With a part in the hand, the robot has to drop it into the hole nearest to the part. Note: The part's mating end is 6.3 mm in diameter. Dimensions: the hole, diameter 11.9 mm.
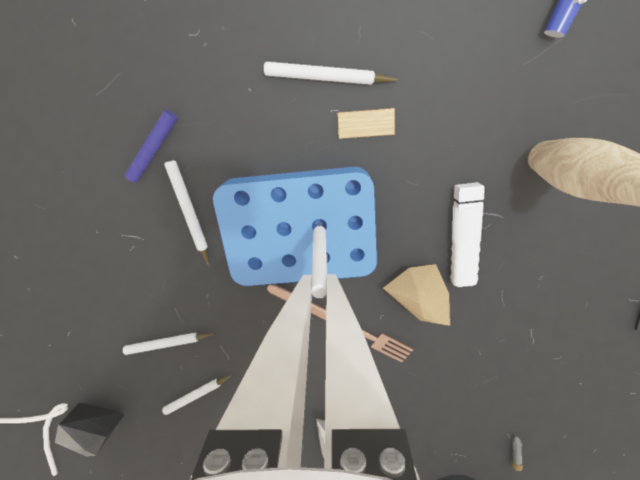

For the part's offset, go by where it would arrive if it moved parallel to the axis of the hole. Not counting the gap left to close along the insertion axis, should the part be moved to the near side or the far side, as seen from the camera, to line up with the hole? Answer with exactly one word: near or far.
far
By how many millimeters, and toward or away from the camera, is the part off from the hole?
3.6 mm toward the camera.
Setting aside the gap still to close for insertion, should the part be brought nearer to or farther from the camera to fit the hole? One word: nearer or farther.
farther
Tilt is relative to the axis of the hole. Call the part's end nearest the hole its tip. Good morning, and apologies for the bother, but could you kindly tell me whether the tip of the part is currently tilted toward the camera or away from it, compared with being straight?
Toward
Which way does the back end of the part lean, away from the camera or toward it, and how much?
Away from the camera, 2 degrees.
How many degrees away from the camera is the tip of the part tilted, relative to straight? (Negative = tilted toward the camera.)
-2°
